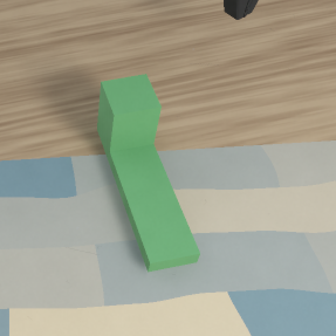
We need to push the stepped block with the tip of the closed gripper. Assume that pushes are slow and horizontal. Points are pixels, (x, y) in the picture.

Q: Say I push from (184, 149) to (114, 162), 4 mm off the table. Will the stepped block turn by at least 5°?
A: Yes
